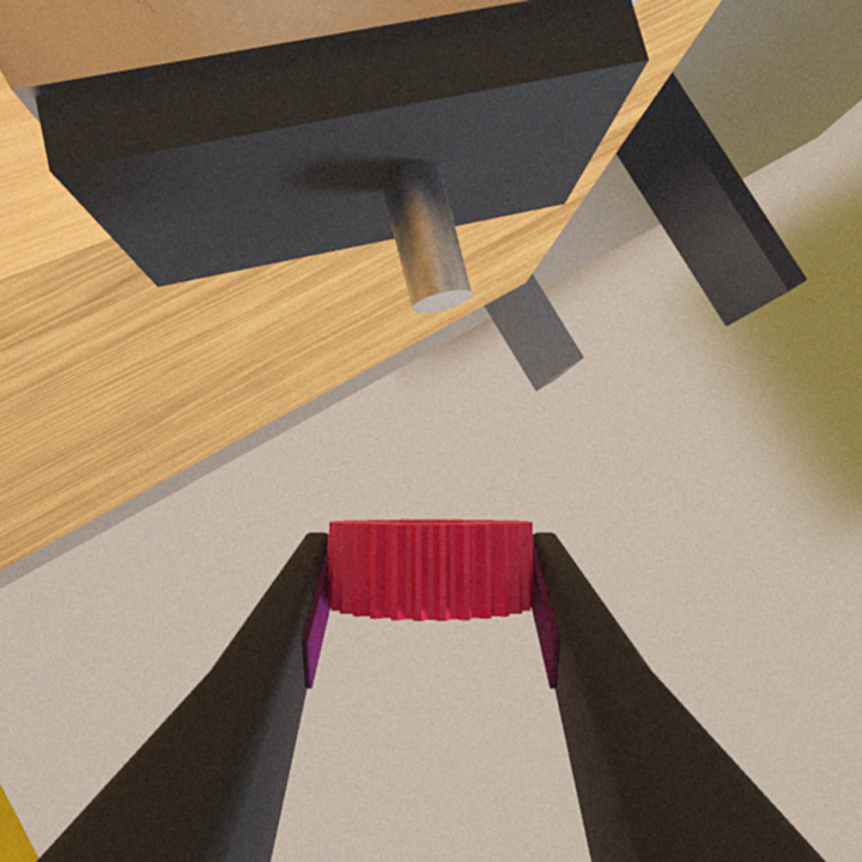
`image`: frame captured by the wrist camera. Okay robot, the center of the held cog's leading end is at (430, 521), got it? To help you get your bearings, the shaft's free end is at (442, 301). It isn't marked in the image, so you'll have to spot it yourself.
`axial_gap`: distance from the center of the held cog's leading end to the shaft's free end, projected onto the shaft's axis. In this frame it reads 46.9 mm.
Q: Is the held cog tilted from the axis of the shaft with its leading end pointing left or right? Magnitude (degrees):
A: right, 14°

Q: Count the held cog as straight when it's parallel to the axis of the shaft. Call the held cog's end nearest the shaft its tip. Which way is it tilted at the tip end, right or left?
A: right

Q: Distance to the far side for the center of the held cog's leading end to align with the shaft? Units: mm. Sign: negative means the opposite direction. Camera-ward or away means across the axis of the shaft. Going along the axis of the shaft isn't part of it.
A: 8.6

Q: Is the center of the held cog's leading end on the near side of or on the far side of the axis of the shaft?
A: near side

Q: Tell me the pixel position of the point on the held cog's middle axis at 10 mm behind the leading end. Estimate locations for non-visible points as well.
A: (430, 570)

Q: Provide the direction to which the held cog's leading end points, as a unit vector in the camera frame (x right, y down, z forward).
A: [0.00, -1.00, 0.10]

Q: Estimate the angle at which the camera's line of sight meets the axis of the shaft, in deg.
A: 74°

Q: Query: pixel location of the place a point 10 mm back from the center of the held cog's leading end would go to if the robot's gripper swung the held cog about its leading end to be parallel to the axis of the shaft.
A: (442, 569)

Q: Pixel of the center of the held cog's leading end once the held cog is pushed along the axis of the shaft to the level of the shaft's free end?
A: (378, 306)
